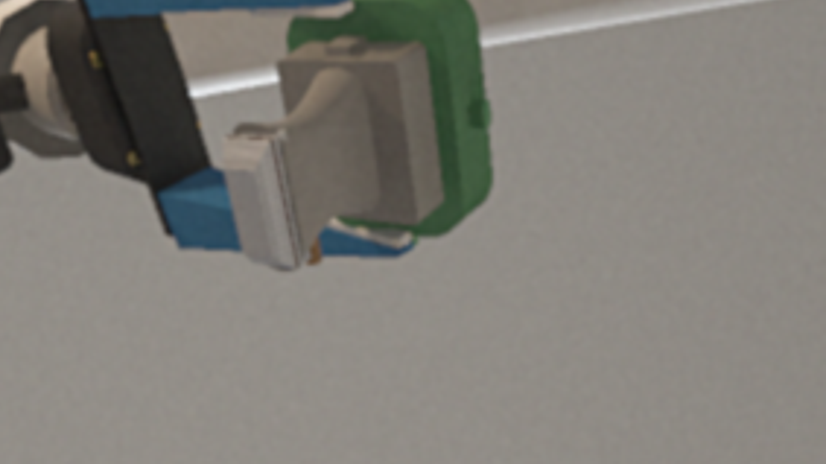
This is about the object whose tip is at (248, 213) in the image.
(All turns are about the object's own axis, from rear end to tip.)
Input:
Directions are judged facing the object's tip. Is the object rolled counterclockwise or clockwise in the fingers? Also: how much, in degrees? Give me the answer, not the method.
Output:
clockwise, 6°

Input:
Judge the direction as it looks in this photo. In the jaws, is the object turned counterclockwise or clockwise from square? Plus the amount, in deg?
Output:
clockwise, 6°

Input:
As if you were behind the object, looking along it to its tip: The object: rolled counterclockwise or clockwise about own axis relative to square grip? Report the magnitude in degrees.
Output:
counterclockwise, 6°
